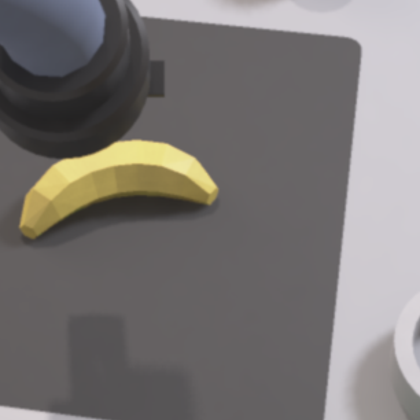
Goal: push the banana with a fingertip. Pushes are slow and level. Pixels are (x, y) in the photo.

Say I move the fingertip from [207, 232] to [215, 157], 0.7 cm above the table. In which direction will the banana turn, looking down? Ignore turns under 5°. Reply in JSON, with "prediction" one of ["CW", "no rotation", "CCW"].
{"prediction": "CCW"}
